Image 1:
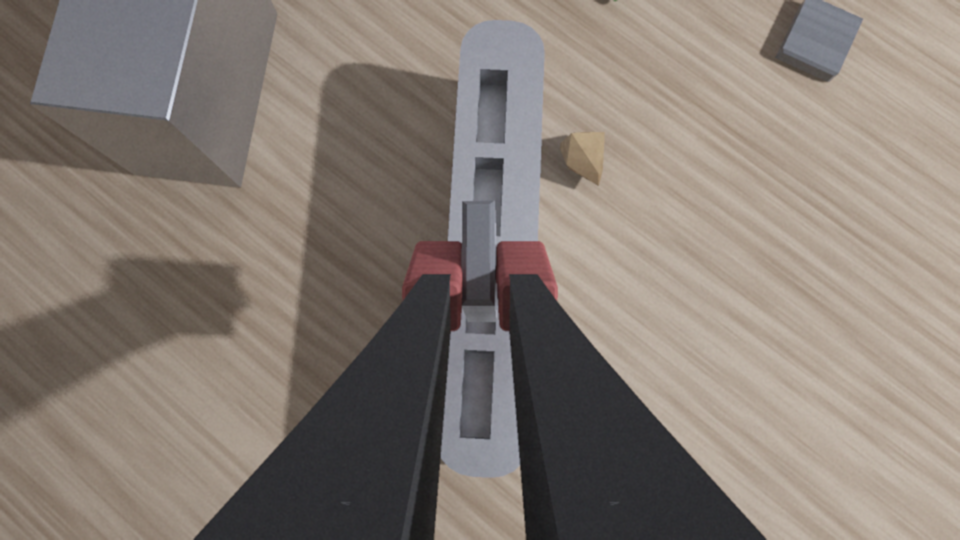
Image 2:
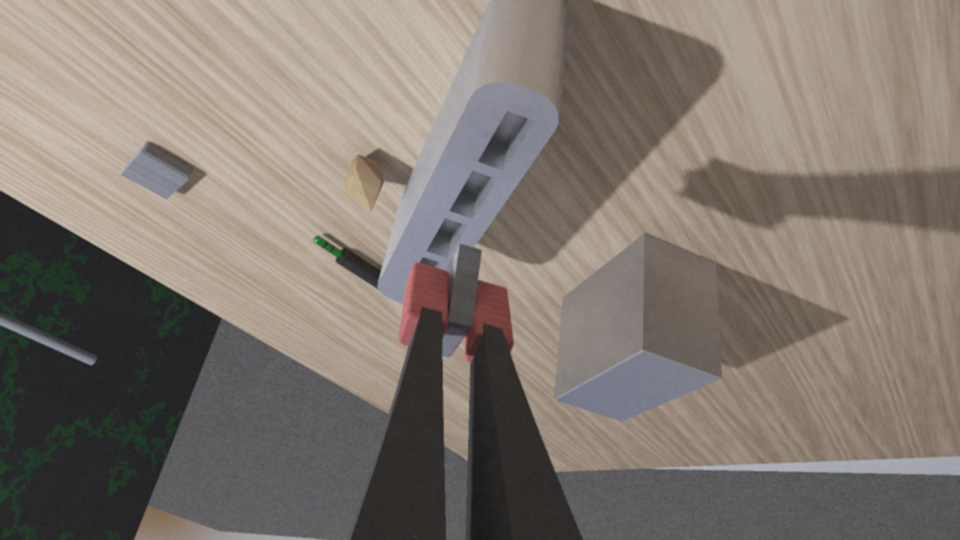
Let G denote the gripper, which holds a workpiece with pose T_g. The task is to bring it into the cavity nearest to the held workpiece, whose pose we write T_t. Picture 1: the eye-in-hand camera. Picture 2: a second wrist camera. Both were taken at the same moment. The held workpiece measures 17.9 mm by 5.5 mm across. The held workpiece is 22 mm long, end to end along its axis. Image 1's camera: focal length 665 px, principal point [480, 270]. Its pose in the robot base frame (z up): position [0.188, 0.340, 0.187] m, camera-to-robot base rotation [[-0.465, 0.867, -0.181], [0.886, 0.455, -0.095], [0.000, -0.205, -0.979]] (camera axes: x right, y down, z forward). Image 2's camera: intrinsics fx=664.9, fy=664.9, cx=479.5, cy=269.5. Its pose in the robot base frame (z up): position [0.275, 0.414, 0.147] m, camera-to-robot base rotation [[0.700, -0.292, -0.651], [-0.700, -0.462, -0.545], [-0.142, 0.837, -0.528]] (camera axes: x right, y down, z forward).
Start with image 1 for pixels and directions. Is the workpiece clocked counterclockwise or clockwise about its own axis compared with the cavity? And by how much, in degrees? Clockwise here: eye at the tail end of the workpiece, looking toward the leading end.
3 degrees counterclockwise
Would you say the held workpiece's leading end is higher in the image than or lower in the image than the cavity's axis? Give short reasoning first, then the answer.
Leading end at [482, 277], cavity at [482, 291]
Gap along the axis ≈ 21.7 mm
Pushed straight in, it lands at [481, 295]
Its miss has a component of 3.7 px down in the image
Scale that way ≈ 4.3 px/mm
Offset = 3.7 / 4.3 = 0.9 mm
Answer: lower
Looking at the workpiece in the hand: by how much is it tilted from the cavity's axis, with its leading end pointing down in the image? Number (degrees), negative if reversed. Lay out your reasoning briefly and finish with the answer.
Leading end at [482, 277]
20 mm back along its center line: [478, 254]
If it were straight, that would be at [482, 254]
The difference has a component of 0.2 px up in the image
At about 5.81 px/mm, that's 0.2 / 5.81 = 0.0 mm
Its tail end leans asin(0.0 / 20) = 0° that way
Answer: 0
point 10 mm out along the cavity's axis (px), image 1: [482, 283]
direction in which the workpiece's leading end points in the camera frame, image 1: [0.03, 0.21, 0.98]
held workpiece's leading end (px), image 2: [461, 262]
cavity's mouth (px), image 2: [472, 195]
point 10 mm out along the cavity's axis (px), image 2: [466, 226]
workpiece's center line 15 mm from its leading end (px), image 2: [453, 315]
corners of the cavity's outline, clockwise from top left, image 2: [472, 170], [498, 179], [472, 218], [449, 210]
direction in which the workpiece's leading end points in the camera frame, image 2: [0.11, -0.85, 0.52]
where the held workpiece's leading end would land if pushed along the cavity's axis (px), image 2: [473, 194]
